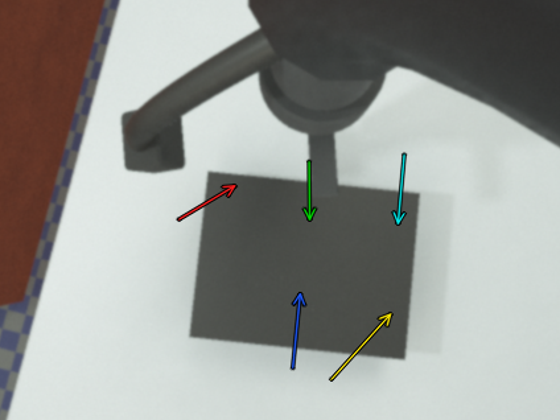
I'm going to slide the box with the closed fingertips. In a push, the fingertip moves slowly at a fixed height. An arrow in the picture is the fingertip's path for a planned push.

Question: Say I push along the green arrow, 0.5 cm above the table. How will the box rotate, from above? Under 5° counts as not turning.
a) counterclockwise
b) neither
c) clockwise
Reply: b
